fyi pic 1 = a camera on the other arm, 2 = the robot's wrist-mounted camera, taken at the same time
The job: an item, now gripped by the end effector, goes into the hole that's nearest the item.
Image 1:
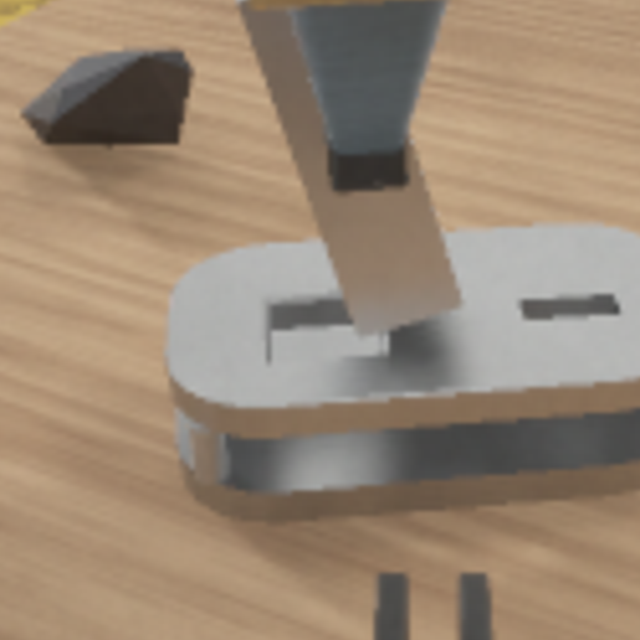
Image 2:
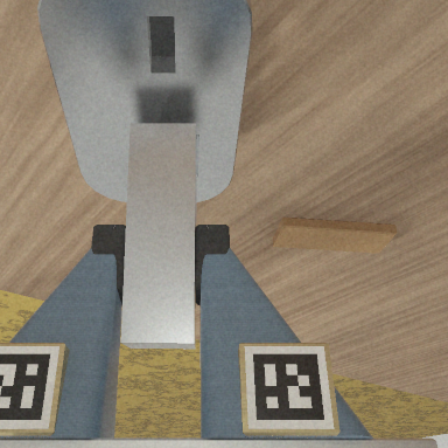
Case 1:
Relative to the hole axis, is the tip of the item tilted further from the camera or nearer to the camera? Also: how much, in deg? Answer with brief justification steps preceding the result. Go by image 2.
If it were straight, the item would be seen about 48° from end-on
It's seen about 63° from end-on
Its tail end leans 63 - 48 = 15° further from the camera, so its tip points nearer to the camera
Answer: 15° nearer
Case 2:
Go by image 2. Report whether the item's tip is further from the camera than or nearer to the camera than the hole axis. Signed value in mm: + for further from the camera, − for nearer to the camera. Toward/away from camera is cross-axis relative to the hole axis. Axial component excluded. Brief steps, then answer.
Image 2: tip at (165, 138), hole at (166, 156)
Image 1: tip at (404, 294), hole at (325, 324)
Let g be the gap along the axis, d the offset away from image 2's camera, and s the offset to the right in image 2
s ≈ -0.6 mm
In image 2 it looks -4.4 mm out along the axis: 0.77 g + 0.64 d = -4.4
In image 1 it looks 12.0 mm across the axis (right is positive): -1.0 d - 0.05 s = 12.0
Solving: g = 4.2 mm, d = -12.0 mm
Answer: -12.0
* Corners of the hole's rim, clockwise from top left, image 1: (268, 299), (376, 292), (384, 351), (270, 359)
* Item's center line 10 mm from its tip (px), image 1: (385, 238)
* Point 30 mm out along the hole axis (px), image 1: (313, 140)
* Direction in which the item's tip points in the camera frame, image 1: [0.26, 0.79, 0.56]
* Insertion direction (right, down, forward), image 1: [0.02, 0.83, 0.56]
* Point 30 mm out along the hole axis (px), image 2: (163, 248)
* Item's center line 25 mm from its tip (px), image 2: (163, 231)
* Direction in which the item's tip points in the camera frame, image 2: [0.01, -0.97, 0.25]
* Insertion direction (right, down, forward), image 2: [0.00, -0.88, 0.48]
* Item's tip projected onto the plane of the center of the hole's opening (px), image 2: (165, 126)
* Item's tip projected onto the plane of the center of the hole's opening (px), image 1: (405, 319)
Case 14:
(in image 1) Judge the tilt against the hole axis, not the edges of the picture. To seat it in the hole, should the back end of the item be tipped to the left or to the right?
right
